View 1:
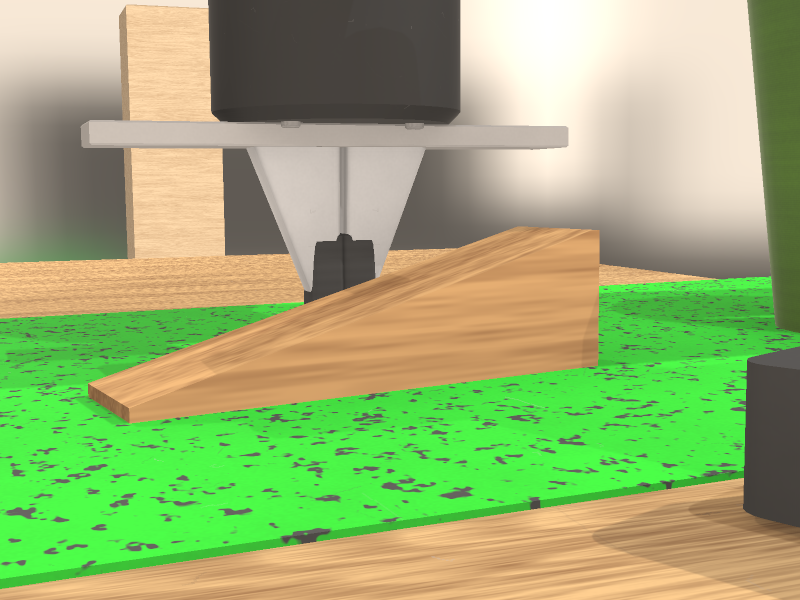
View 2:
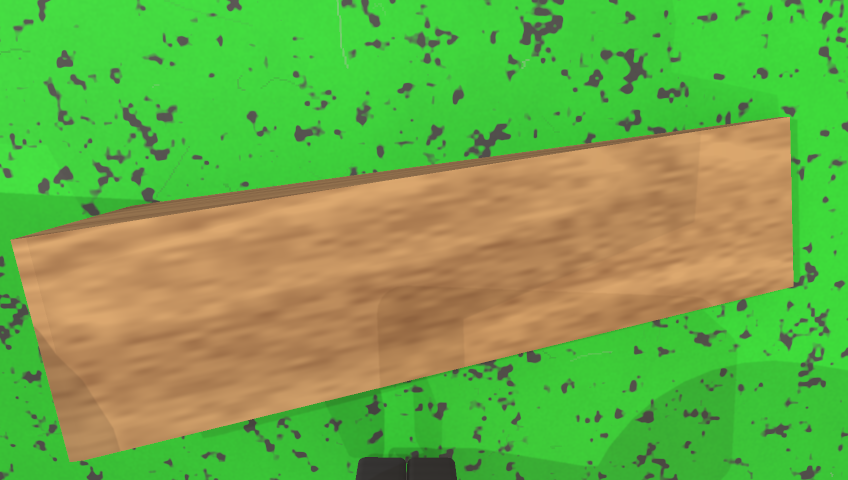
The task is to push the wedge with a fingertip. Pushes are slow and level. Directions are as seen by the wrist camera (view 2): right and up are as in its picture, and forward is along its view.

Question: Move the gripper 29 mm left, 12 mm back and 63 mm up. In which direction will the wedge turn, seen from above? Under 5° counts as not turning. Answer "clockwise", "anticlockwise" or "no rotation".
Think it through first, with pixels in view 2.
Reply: The push goes from [406, 478] to [236, 142].
In view 2, it goes mostly up.
The center of mass is at [373, 271]. Projected to the push's height, it's at [375, 262].
The push's line passes left of the center of mass.
Pushing up, left of the center of mass, turns it clockwise.
Answer: clockwise
